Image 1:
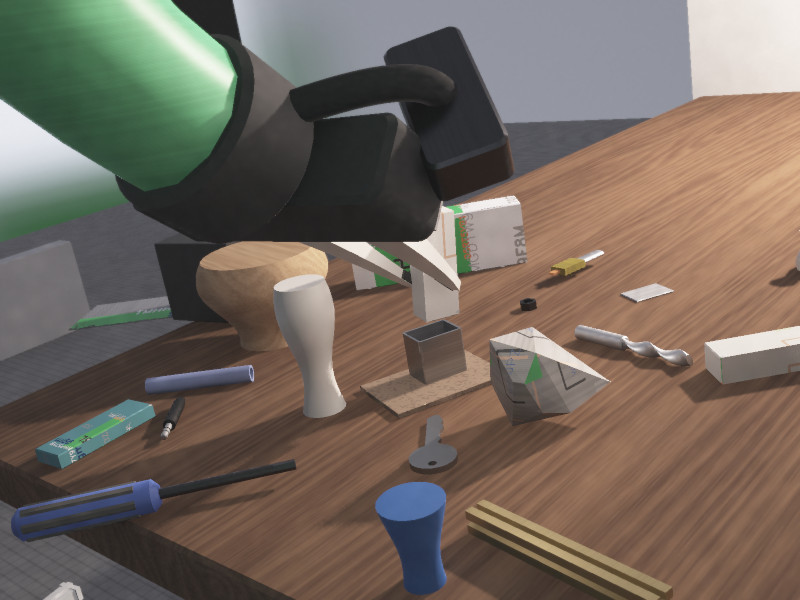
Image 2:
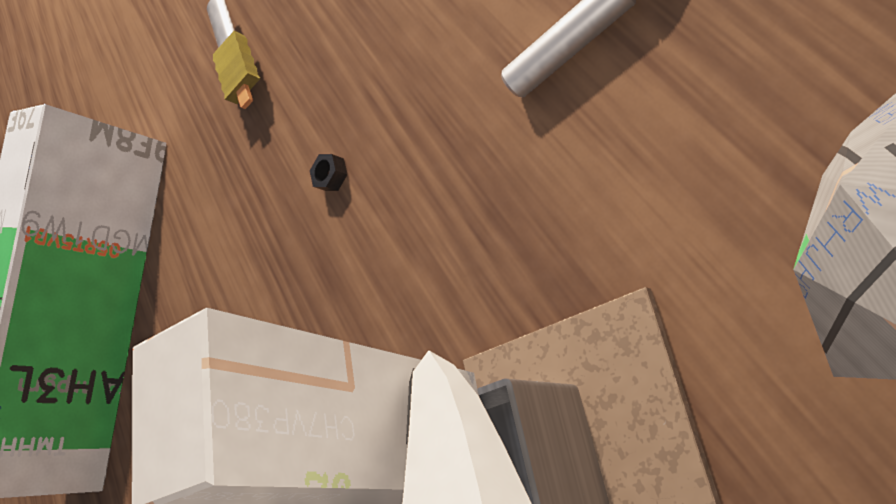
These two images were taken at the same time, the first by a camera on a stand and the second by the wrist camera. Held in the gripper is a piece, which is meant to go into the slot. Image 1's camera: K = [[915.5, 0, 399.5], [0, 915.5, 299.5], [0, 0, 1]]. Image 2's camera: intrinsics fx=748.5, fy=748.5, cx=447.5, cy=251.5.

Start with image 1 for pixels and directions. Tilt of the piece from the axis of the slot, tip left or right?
Left
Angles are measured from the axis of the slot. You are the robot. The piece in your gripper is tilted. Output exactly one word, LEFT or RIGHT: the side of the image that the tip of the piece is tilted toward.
LEFT
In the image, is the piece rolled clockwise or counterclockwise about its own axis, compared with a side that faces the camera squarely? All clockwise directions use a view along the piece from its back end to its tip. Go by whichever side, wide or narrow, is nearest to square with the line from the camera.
Counterclockwise
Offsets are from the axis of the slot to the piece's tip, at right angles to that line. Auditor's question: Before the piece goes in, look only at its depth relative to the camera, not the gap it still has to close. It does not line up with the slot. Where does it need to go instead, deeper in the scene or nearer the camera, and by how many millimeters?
Nearer the camera, 0.9 mm
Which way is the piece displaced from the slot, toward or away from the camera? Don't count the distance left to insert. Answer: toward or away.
away
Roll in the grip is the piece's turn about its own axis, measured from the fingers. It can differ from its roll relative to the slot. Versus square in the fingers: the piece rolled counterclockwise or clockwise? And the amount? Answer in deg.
28° clockwise
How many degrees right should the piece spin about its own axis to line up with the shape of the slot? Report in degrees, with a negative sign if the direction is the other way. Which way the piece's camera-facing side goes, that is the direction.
-1
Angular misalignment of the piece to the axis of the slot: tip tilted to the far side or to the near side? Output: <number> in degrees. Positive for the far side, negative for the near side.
2
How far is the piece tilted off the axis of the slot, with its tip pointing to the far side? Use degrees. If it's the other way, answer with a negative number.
2
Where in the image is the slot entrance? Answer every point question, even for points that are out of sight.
(431,330)
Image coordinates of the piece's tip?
(436,314)
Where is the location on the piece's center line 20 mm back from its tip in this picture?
(434,279)
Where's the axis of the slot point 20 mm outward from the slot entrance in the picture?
(426,295)
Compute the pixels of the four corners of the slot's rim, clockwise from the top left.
(404,332), (442,320), (458,328), (419,341)
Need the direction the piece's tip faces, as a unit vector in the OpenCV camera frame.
[0.07, 0.93, 0.35]
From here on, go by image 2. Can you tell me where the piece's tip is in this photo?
(454,441)
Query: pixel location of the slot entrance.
(482,463)
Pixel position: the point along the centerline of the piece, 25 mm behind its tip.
(357,430)
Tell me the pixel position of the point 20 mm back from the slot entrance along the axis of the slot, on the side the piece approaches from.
(408,468)
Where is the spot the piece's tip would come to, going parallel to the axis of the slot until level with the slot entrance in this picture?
(481,440)
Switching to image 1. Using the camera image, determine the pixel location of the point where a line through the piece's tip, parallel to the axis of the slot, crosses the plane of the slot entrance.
(438,328)
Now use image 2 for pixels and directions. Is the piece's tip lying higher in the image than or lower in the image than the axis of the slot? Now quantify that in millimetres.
4.0 mm higher
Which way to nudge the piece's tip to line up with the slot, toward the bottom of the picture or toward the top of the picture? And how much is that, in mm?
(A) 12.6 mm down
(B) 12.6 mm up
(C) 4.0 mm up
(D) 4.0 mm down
D
